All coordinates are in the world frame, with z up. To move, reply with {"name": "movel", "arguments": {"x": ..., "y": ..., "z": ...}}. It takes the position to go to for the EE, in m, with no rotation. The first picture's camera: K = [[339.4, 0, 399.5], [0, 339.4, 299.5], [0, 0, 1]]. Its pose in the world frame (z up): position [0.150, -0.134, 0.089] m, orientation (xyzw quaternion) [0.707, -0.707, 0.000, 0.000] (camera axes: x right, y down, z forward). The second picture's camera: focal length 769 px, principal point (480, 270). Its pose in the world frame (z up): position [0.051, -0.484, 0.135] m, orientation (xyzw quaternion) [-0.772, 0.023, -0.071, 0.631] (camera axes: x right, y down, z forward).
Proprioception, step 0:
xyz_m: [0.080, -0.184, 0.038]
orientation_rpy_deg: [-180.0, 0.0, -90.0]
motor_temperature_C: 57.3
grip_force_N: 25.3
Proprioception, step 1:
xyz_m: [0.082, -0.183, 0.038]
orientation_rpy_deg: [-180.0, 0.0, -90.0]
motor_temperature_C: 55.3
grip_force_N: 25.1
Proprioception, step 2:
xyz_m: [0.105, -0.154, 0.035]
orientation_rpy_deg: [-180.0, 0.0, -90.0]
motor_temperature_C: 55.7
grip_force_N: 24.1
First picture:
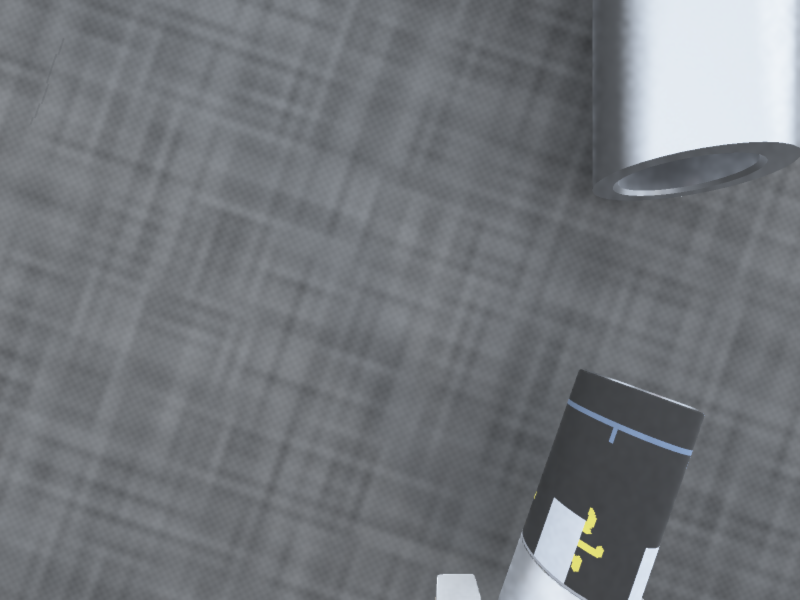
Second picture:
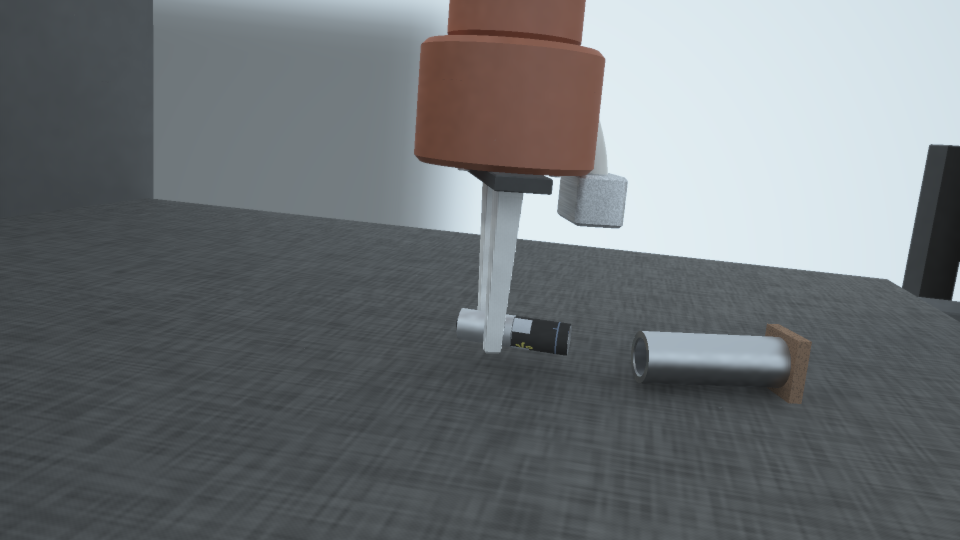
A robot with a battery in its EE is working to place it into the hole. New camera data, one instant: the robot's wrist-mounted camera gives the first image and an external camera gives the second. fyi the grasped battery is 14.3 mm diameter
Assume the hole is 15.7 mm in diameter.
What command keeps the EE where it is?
{"name": "movel", "arguments": {"x": 0.105, "y": -0.154, "z": 0.035}}

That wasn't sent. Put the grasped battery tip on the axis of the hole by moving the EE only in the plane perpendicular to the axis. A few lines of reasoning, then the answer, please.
Now at [0.105, -0.154, 0.035]
Move by [0.000, -0.009, -0.004]
x: 0.105 + 0.000 = 0.105
y: -0.154 - 0.009 = -0.163
z: 0.035 - 0.004 = 0.031
So: {"name": "movel", "arguments": {"x": 0.105, "y": -0.163, "z": 0.031}}

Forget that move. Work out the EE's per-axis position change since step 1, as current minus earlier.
[0.023, 0.029, -0.003]
